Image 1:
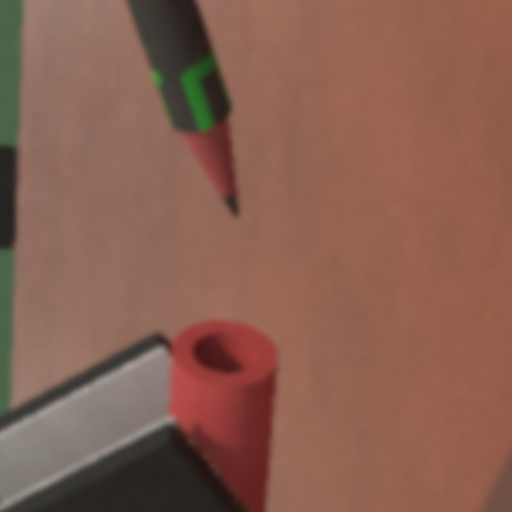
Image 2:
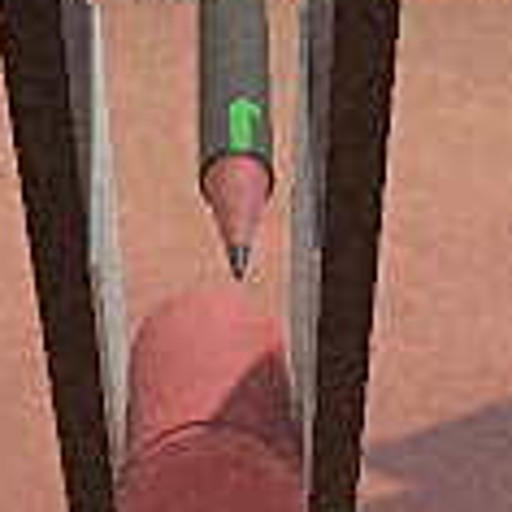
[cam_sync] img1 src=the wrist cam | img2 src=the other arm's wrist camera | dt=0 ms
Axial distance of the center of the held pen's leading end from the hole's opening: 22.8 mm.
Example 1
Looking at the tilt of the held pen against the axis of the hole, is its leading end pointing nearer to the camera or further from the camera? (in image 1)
further
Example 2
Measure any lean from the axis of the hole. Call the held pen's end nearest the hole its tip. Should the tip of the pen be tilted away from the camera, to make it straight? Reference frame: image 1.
No
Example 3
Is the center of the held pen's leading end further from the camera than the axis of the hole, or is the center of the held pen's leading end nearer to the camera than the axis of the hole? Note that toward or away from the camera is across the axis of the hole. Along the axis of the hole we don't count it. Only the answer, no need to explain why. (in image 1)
nearer
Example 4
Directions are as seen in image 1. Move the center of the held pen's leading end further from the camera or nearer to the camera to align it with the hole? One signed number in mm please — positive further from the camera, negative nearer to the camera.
3.1
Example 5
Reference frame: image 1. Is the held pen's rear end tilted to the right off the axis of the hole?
no
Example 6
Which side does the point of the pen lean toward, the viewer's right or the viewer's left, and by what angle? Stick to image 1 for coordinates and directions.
The viewer's right, 19°
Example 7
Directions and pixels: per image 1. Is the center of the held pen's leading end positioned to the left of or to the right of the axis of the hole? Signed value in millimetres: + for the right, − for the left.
0.4
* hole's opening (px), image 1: (224, 352)
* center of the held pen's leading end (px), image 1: (236, 215)
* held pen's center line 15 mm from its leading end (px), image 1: (200, 113)
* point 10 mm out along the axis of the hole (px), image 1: (228, 288)
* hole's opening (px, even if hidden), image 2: (208, 366)
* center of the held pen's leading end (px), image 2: (238, 276)
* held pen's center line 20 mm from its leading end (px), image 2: (235, 151)
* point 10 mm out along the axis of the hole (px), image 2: (207, 325)
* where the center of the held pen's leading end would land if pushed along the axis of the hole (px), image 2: (245, 363)
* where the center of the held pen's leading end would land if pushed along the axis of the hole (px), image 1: (226, 368)
